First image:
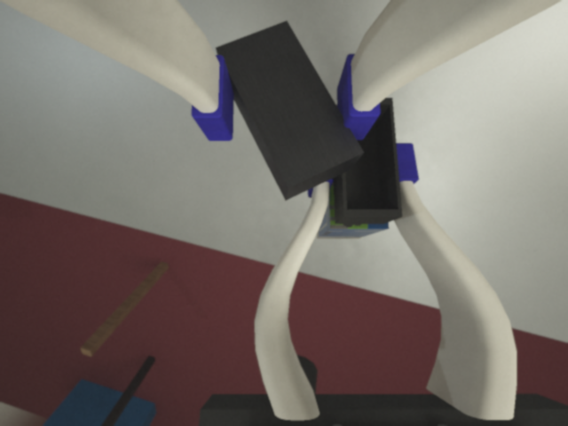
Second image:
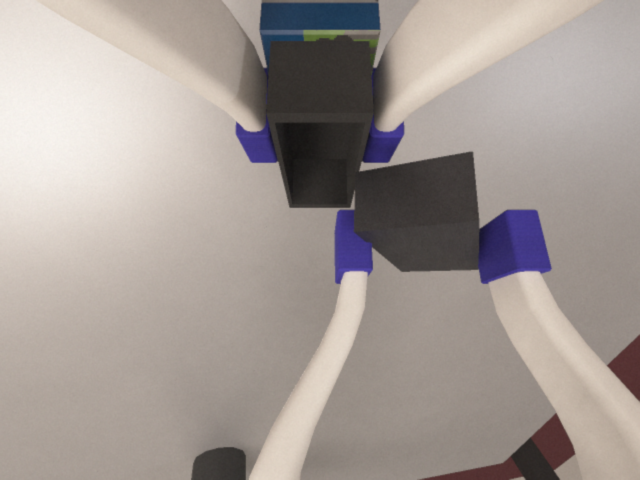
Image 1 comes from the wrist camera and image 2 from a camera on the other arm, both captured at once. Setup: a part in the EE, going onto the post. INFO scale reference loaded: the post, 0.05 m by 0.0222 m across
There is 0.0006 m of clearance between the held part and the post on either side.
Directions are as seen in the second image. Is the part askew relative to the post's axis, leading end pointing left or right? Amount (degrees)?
Right, 3°
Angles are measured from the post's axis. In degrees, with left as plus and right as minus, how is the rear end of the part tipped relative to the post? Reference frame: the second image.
+3°
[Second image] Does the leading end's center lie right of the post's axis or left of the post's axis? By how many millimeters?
Right, 31 mm
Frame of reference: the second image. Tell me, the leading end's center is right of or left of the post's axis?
Right
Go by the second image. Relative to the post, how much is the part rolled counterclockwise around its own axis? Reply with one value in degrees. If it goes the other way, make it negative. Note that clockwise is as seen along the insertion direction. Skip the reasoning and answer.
26
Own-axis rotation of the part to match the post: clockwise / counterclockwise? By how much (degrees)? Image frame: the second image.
Clockwise, 26°
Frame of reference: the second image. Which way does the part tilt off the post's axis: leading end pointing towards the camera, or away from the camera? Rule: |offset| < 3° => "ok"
ok
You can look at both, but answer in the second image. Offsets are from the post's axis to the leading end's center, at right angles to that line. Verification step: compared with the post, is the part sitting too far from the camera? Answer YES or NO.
YES
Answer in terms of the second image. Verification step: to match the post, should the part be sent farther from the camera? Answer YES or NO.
NO
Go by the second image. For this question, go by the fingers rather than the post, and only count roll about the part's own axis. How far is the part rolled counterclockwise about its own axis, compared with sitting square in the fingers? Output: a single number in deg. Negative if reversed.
26
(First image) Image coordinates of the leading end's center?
(285, 124)
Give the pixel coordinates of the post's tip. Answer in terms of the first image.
(369, 155)
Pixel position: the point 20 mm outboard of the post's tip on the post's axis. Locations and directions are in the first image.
(388, 131)
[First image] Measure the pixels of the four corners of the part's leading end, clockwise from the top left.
(223, 80), (284, 56), (349, 170), (285, 201)
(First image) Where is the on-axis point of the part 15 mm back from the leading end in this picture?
(287, 101)
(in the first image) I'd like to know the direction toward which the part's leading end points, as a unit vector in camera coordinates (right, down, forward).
[-0.05, 0.20, 0.98]
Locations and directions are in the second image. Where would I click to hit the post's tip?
(319, 173)
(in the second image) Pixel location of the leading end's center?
(425, 204)
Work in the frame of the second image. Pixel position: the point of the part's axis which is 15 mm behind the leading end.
(427, 250)
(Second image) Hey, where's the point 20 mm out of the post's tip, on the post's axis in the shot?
(319, 240)
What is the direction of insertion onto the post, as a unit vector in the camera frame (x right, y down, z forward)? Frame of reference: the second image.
[0.00, -0.96, 0.29]
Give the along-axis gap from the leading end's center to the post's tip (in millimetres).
5 mm
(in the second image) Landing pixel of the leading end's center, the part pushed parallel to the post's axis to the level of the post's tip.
(424, 190)
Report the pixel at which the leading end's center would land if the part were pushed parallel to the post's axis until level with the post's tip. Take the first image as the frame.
(285, 130)
